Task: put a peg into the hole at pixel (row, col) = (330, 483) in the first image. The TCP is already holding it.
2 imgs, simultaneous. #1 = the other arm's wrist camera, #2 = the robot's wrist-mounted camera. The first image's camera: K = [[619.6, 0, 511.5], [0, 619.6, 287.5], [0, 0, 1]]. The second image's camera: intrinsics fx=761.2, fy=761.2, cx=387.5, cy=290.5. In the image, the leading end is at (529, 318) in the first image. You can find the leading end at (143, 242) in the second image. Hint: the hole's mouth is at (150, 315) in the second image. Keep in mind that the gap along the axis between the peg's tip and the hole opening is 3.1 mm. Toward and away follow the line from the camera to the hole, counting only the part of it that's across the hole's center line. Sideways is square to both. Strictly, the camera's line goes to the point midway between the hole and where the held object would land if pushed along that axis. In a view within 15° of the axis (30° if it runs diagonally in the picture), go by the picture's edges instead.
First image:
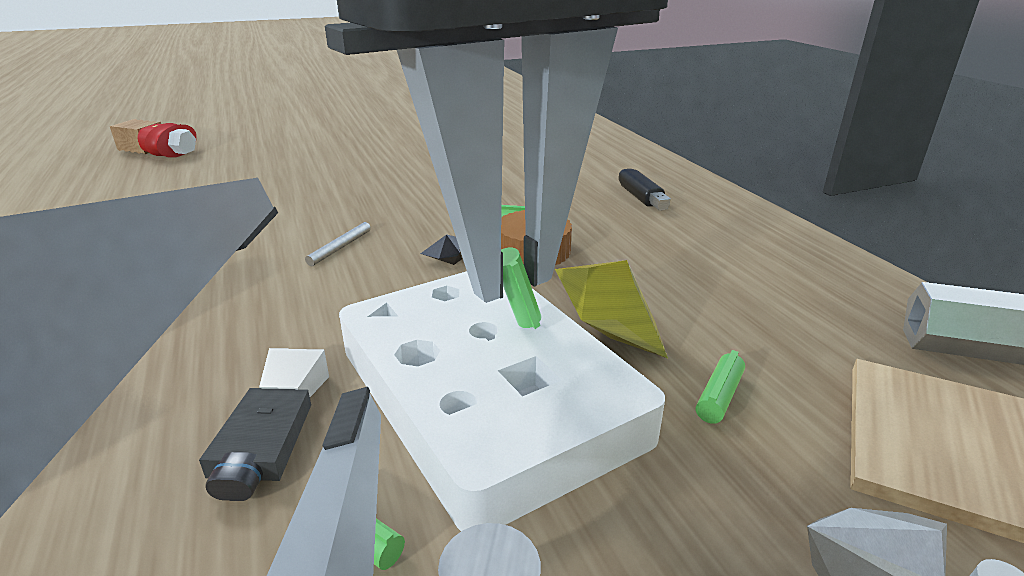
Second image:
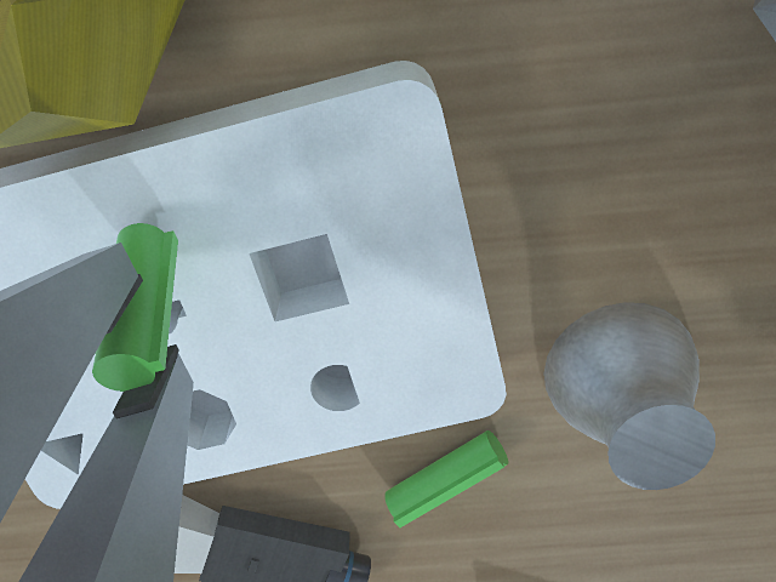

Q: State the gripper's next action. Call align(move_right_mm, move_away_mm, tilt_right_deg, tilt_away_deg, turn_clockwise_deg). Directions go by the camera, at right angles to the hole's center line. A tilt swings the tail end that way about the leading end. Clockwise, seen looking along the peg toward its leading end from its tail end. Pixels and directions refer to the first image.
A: align(-17.8, -3.2, 16, 11, -3)
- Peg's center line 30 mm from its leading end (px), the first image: (507, 261)
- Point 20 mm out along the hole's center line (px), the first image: (482, 285)
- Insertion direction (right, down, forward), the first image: [0.00, 0.86, 0.51]
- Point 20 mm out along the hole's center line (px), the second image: (122, 367)
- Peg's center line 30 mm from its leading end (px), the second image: (125, 361)
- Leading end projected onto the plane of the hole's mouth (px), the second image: (147, 236)
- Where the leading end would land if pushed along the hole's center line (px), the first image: (529, 325)
